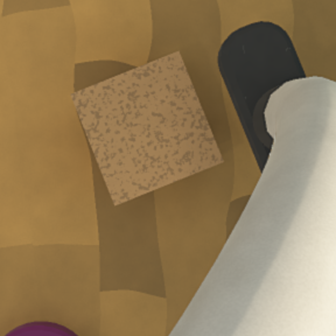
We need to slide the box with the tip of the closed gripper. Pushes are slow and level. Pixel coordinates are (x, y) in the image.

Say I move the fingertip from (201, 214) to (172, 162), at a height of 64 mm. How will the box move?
It slides along with almost no turn.
